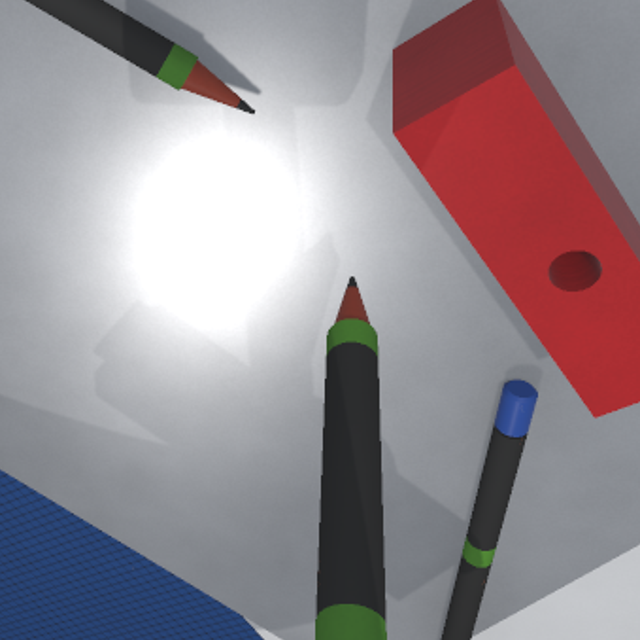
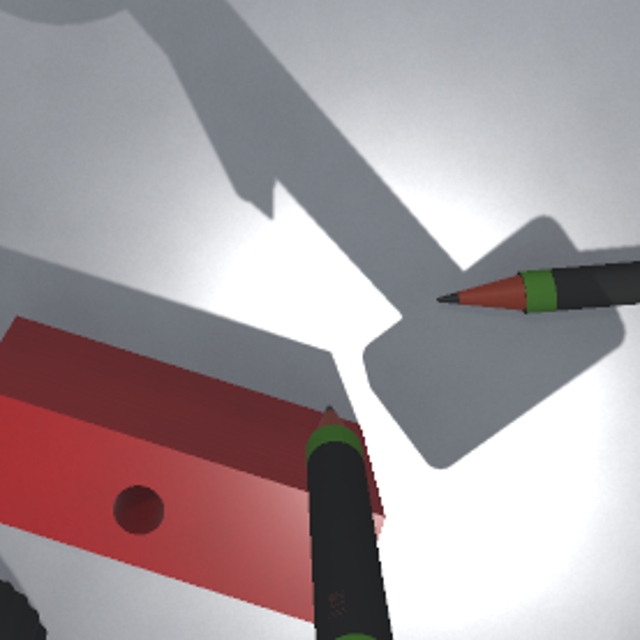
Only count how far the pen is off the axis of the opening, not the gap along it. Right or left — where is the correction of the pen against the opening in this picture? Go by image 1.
Right
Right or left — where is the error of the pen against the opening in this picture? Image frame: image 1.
Left
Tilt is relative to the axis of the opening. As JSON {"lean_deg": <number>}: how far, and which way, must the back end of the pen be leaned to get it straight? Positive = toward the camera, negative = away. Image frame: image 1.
{"lean_deg": 2}
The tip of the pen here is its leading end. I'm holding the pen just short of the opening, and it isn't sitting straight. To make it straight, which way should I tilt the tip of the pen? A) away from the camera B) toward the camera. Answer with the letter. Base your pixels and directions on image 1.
A
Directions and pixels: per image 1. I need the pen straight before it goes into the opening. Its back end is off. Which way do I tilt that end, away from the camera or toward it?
Toward the camera.
